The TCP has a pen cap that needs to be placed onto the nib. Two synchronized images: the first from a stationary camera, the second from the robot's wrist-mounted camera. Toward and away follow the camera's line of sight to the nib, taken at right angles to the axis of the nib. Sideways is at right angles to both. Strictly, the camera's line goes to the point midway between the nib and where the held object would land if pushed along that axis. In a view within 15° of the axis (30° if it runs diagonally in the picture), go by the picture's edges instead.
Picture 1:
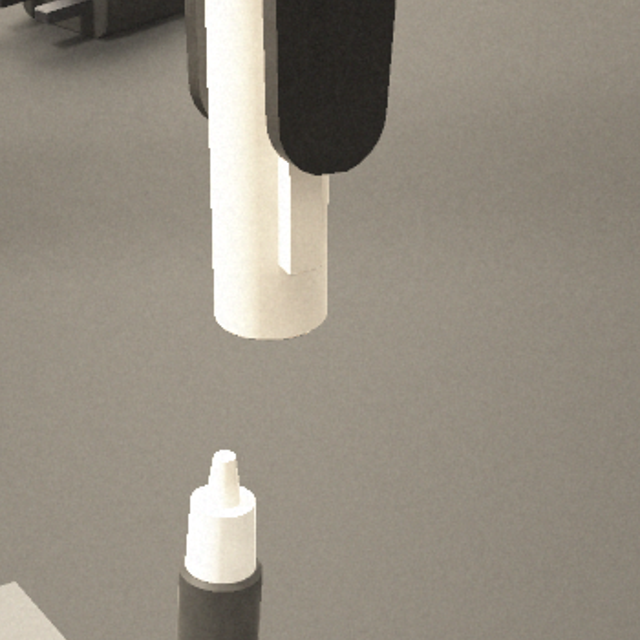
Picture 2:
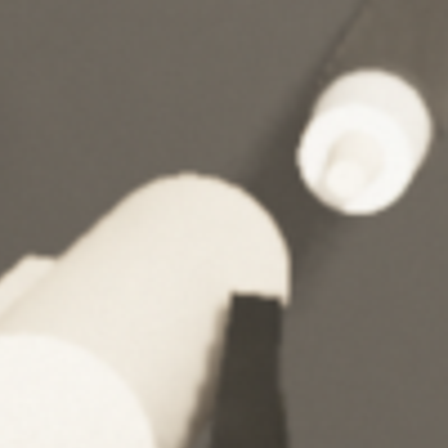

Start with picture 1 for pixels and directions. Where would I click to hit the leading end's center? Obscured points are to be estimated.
[270, 314]
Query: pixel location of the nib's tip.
[224, 455]
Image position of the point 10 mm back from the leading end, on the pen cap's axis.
[269, 231]
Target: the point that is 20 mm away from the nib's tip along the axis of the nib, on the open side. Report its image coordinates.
[231, 301]
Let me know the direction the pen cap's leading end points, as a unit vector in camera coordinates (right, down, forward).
[0.10, 0.84, 0.54]
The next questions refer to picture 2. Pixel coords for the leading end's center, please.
[191, 272]
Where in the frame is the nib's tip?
[346, 179]
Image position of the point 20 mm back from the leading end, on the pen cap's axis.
[127, 346]
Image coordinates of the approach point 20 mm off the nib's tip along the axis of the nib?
[307, 257]
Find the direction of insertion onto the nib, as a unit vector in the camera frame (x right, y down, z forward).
[0.16, -0.25, 0.95]
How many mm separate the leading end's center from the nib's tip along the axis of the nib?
21.4 mm
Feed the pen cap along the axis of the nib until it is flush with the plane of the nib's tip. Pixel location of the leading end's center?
[244, 188]
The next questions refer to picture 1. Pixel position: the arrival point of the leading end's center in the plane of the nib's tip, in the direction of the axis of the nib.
[262, 482]
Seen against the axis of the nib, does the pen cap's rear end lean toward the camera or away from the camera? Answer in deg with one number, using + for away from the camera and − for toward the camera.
-2
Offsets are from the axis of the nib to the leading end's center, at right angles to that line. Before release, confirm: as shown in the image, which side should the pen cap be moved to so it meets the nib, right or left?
Left
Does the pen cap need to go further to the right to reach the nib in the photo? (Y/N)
N
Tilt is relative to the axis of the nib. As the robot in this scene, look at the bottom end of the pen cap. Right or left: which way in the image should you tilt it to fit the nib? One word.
left
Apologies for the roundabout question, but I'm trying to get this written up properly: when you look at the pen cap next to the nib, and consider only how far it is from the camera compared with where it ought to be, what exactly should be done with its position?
Move it farther from the camera
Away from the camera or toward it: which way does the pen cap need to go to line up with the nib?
away
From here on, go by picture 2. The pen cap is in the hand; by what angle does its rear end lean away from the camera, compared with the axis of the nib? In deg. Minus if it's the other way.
-3
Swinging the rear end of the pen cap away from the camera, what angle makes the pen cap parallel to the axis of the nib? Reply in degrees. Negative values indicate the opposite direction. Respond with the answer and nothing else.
3
